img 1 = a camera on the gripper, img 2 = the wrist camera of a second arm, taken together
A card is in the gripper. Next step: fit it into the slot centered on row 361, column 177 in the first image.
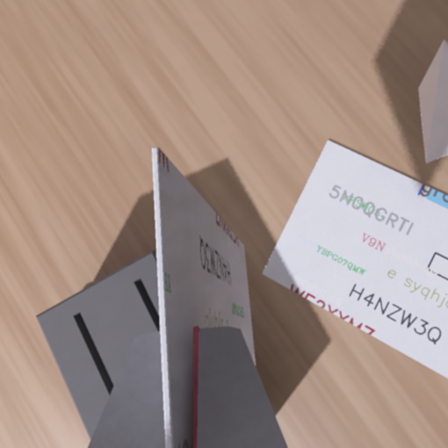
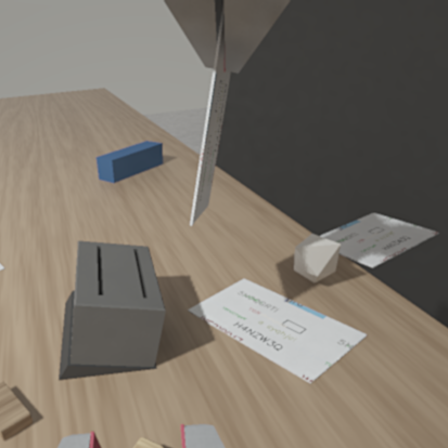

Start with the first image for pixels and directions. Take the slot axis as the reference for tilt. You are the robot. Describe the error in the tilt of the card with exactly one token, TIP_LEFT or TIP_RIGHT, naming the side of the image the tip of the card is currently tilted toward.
TIP_RIGHT
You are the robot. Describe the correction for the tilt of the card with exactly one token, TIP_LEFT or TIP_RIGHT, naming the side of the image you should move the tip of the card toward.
TIP_LEFT
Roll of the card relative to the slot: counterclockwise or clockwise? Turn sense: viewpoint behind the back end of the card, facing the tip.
clockwise
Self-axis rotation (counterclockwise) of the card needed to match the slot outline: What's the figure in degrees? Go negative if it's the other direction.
+23
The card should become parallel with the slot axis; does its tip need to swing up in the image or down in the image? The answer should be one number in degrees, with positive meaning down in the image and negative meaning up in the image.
-7
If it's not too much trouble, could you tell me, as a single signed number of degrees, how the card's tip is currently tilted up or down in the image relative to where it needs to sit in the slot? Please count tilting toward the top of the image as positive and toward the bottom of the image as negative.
-7°
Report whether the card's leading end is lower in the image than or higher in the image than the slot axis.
higher
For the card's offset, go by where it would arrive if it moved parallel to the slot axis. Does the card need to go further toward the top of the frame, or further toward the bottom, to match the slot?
Further toward the bottom
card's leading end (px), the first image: [252, 354]
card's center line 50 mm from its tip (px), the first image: [217, 357]
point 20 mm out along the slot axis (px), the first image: [166, 371]
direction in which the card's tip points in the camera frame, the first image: [0.21, 0.33, 0.92]
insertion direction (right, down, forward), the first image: [0.13, 0.22, 0.97]
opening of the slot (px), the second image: [140, 271]
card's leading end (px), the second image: [200, 214]
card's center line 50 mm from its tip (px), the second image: [217, 107]
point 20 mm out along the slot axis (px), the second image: [145, 238]
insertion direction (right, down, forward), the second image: [-0.14, 0.85, 0.52]
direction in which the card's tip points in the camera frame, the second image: [-0.10, 0.91, 0.39]
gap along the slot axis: 38 mm
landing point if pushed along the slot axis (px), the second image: [185, 279]
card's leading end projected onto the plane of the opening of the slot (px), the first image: [256, 338]
